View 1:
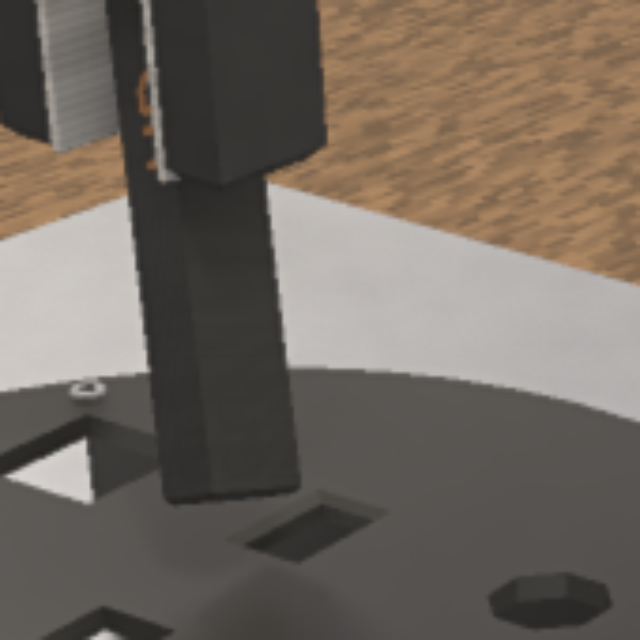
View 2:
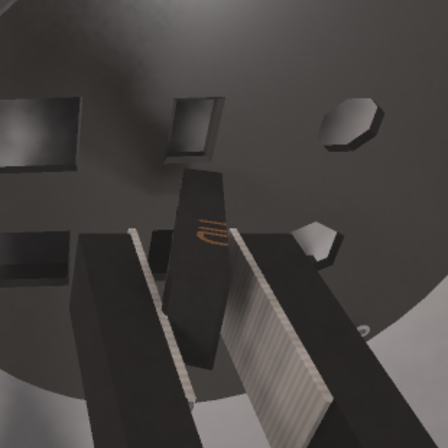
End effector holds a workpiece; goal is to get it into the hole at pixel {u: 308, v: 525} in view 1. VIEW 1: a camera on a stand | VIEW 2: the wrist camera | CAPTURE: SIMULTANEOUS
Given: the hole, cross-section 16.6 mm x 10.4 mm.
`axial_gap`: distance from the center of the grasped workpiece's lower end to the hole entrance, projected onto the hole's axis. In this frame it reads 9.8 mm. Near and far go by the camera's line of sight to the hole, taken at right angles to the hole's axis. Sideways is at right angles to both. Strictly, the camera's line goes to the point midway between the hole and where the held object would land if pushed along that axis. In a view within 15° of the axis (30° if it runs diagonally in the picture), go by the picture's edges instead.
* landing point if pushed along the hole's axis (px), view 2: (187, 178)
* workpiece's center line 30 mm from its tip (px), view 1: (207, 269)
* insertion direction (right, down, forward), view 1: [-0.02, 0.90, 0.44]
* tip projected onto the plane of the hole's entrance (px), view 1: (239, 567)
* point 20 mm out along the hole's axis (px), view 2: (217, 171)
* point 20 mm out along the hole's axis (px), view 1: (298, 389)
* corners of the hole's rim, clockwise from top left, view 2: (178, 103), (219, 101), (207, 158), (168, 159)

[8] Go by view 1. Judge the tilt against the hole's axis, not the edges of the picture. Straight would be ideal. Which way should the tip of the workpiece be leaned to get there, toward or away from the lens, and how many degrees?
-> Away from the lens, 26°

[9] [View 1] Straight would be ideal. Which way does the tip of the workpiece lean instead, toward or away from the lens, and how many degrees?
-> Toward the lens, 26°
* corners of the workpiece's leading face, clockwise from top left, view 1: (174, 505), (214, 500), (293, 493), (253, 499)

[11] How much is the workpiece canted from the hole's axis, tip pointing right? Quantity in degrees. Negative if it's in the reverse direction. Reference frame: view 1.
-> 2

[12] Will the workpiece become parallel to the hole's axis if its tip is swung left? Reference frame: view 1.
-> yes
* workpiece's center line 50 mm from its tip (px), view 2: (193, 269)

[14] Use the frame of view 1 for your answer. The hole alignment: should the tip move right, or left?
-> right

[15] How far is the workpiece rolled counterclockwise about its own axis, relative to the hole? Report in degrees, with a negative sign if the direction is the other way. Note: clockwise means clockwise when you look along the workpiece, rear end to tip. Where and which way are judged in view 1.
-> -2

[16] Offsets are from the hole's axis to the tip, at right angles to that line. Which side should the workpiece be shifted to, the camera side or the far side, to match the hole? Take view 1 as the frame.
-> The far side, 11.1 mm.

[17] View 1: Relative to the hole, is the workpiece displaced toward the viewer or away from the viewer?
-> Toward the viewer
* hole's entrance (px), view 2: (193, 131)
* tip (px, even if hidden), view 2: (197, 198)
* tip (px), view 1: (234, 499)

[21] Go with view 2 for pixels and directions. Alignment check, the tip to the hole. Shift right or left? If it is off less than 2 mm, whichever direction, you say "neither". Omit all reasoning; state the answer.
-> right

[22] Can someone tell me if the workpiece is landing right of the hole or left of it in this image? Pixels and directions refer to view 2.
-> It's landing left of it.

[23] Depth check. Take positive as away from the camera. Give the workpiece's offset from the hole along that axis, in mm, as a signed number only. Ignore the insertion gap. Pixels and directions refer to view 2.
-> +12.6

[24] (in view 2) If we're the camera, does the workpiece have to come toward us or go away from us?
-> toward us
